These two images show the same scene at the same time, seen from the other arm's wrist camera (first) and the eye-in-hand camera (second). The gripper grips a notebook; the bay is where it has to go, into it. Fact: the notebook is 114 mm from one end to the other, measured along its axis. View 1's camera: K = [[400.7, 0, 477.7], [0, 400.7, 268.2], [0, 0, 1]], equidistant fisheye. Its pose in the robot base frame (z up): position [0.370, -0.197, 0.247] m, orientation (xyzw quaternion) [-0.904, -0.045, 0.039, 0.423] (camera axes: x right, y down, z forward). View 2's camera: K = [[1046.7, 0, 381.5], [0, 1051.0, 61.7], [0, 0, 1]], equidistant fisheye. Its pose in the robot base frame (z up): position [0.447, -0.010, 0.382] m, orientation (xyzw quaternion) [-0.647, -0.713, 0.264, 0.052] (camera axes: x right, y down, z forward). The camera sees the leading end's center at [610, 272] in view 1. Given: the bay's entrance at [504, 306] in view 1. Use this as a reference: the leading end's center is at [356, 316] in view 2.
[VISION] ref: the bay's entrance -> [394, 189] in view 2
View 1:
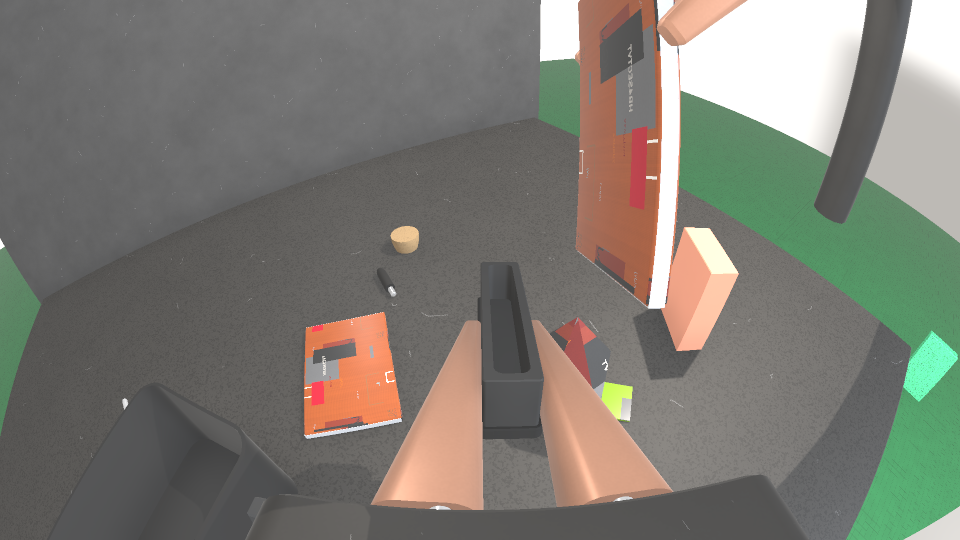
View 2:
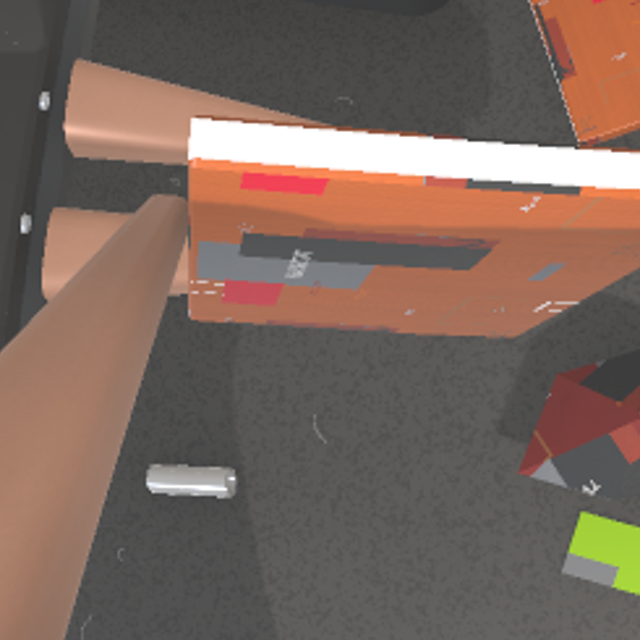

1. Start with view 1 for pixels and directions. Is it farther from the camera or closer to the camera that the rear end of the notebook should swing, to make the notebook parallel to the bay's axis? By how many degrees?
10 degrees closer
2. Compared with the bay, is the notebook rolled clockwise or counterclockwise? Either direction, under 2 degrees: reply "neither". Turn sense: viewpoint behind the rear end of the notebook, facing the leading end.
neither
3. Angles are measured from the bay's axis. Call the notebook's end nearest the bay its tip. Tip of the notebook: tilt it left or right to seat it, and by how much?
Left by 2°
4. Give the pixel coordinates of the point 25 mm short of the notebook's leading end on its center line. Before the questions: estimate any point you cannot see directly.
[615, 202]
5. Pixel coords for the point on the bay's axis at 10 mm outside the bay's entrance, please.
[505, 283]
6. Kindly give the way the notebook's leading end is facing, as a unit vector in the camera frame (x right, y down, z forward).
[-0.01, 0.97, 0.24]
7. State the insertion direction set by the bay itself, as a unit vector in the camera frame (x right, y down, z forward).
[0.00, 0.91, 0.40]
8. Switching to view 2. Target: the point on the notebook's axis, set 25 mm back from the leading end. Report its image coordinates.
[374, 296]
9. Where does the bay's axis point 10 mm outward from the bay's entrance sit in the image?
[394, 176]
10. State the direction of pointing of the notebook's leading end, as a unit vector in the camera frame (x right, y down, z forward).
[-0.17, 0.40, 0.90]
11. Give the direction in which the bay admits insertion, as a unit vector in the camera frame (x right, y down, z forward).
[-0.01, 0.42, 0.91]
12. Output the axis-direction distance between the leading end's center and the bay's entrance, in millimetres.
17.7
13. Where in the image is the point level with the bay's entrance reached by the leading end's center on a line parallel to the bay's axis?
[357, 330]
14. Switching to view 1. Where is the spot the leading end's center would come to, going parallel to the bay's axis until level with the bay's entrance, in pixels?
[604, 315]
